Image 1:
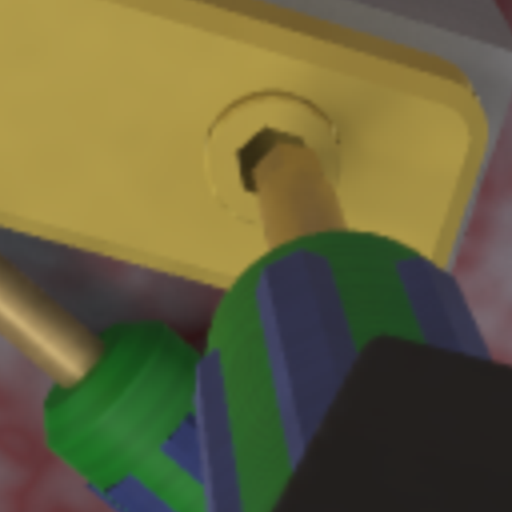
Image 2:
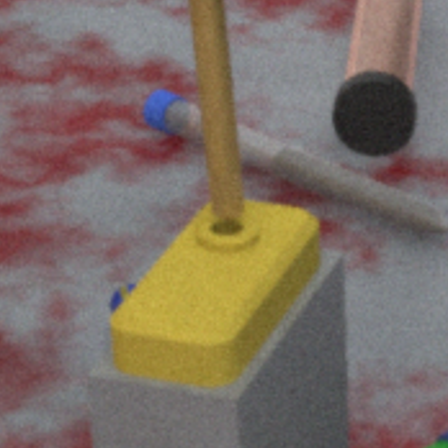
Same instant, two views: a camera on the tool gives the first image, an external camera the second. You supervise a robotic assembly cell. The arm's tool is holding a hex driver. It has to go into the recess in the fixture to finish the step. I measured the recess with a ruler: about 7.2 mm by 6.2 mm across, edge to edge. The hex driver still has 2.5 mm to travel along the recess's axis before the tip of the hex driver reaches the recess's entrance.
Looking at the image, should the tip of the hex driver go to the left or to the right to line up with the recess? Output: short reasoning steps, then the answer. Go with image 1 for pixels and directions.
Tip at [289, 176], recess at [273, 164]
Gap along the axis ≈ 2.5 mm
Pushed straight in, it lands at [288, 168]
Its miss has a component of 13.3 px to the right
Scale that way ≈ 11.29 px/mm
Offset = 13.3 / 11.29 = 1.2 mm
Answer: left
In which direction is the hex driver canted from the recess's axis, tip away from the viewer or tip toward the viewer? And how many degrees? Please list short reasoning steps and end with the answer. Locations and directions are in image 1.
If it were straight, the hex driver would be seen about 16° from end-on
It's seen about 14° from end-on
Its rear end leans 16 - 14 = 2° toward the viewer, so its tip points away from the viewer
Answer: away, 2°
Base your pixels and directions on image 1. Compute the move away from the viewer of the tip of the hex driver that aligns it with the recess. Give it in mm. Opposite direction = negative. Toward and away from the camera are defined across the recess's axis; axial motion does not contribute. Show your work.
Image 1: tip at [289, 176], recess at [273, 164]
Image 2: tip at [228, 213], recess at [226, 228]
Let g be the gap along the axis, d the offset away from image 1's camera, and s the offset to the right in image 1
s ≈ 1.2 mm
In image 1 it looks 1.3 mm out along the axis: 0.27 g + 0.96 d - 0.01 s = 1.3
In image 2 it looks 2.8 mm out along the axis: 0.88 g + 0.04 d + 0.47 s = 2.8
Solving: g = 2.5 mm, d = 0.7 mm
Answer: -0.7
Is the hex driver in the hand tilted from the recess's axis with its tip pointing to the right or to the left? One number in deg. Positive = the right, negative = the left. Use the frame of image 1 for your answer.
-1
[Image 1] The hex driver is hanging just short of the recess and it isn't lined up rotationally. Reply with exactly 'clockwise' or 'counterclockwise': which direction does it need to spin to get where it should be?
clockwise
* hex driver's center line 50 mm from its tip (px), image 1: [335, 335]
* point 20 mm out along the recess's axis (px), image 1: [285, 229]
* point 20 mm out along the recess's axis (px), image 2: [221, 135]
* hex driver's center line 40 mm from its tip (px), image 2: [208, 23]
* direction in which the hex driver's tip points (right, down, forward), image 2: [0.02, 0.83, 0.56]
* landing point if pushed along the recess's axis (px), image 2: [229, 224]
